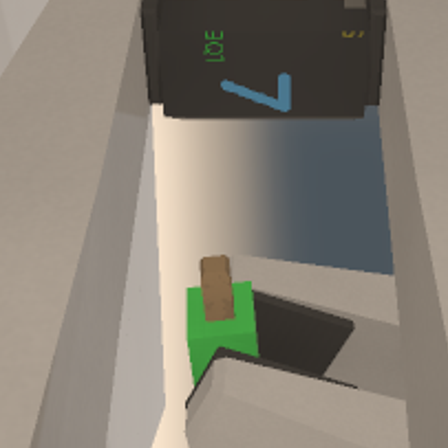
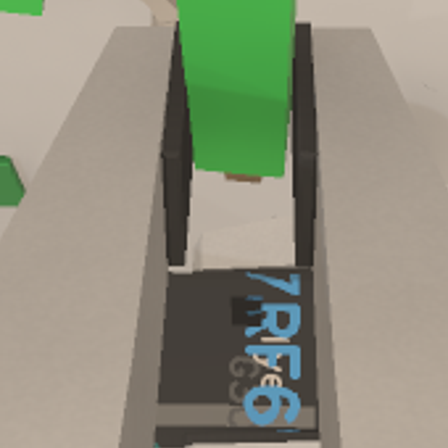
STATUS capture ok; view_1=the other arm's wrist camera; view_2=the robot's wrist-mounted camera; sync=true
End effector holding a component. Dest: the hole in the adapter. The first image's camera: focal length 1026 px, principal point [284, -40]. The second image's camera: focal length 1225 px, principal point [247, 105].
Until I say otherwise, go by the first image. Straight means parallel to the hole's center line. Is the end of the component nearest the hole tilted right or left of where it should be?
left
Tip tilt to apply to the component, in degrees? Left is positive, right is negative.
-3.6°
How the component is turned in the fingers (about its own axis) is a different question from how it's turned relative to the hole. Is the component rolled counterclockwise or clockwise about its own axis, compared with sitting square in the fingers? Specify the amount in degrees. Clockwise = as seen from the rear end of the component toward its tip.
clockwise, 5.6°
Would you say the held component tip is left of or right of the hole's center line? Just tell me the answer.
left
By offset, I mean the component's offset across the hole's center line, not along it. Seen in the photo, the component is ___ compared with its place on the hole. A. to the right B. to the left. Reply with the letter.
B
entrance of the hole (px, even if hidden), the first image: [228, 55]
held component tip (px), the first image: [214, 263]
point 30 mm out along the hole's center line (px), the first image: [232, 204]
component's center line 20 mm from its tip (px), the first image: [224, 342]
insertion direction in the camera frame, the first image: [0.01, -0.87, -0.50]
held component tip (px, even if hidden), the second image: [245, 169]
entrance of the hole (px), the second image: [246, 311]
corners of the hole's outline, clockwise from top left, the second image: [230, 296], [262, 296], [261, 326], [229, 325]
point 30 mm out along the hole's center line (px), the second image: [244, 233]
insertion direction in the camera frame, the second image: [0.00, 0.52, 0.85]
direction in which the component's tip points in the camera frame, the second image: [0.01, 0.47, 0.88]
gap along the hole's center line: 43.7 mm
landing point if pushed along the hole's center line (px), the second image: [246, 292]
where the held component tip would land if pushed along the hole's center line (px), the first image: [206, 55]
